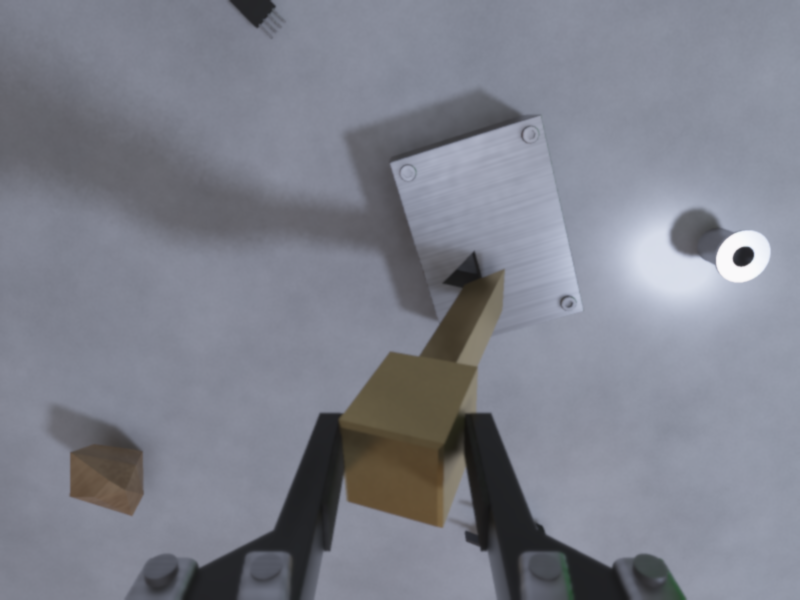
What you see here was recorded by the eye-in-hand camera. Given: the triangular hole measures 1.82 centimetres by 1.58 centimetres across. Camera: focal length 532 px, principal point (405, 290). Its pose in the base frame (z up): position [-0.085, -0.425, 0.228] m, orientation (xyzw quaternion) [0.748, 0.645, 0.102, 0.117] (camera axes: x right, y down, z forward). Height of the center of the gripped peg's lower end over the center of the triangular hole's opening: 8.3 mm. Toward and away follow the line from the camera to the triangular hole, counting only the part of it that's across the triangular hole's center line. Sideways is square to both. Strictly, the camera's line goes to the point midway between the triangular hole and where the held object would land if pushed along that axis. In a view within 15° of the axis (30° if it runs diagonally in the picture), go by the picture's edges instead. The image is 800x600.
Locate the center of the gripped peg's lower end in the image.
(490, 288)
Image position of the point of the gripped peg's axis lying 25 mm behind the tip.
(474, 317)
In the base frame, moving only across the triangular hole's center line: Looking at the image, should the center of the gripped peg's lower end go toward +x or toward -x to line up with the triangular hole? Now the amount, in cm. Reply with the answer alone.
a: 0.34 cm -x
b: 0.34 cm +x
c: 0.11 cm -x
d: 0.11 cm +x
a
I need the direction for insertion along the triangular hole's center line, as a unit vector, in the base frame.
[0.00, 0.00, -1.00]
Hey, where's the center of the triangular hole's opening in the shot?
(467, 275)
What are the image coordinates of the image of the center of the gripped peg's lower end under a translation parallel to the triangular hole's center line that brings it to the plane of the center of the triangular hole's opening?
(487, 281)
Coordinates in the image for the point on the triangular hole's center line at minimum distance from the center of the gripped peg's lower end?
(470, 282)
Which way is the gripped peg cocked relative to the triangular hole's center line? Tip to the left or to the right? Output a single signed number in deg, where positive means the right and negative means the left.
21
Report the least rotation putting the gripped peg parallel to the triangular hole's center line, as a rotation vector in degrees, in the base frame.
[-21, -4, 0]
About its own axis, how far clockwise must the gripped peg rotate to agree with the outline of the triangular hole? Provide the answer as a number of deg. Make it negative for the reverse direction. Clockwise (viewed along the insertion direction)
-17
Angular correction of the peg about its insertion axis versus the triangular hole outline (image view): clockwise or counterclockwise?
counterclockwise
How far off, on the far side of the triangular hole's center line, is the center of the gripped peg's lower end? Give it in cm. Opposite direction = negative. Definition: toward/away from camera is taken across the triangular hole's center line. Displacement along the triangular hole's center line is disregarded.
0.54
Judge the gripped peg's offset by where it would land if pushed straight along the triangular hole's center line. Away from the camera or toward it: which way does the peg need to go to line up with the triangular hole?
toward
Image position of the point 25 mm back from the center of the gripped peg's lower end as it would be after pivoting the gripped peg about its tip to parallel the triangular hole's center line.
(502, 311)
